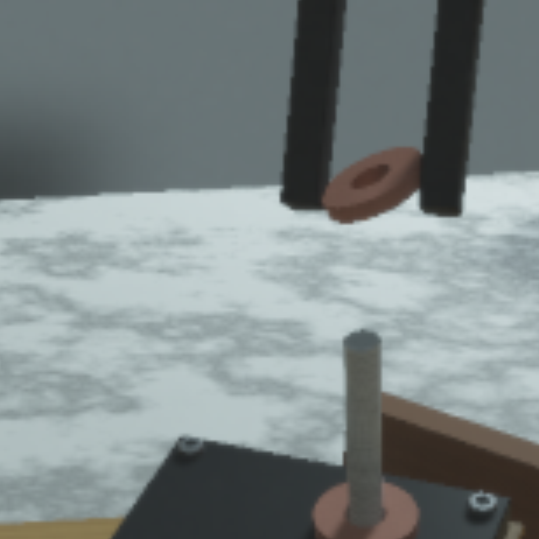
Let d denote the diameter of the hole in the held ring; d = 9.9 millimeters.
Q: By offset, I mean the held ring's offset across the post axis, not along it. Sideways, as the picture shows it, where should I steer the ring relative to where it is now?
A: Further left
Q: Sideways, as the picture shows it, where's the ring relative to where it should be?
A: Too far right
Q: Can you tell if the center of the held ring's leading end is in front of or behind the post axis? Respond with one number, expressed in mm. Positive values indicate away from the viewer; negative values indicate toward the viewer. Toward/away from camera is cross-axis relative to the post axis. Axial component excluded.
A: 42.5
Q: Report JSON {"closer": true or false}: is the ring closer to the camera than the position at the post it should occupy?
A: {"closer": false}
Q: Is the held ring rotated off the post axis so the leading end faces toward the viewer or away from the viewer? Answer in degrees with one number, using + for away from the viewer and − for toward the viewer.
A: -4
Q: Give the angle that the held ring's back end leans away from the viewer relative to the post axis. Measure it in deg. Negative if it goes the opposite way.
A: 4
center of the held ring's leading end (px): (377, 193)
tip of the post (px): (361, 338)
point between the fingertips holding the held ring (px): (370, 210)
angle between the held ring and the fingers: 42 degrees
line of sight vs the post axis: 56 degrees
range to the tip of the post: 30.8 cm
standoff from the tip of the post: 11.6 mm
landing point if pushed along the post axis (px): (378, 237)
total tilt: 22 degrees
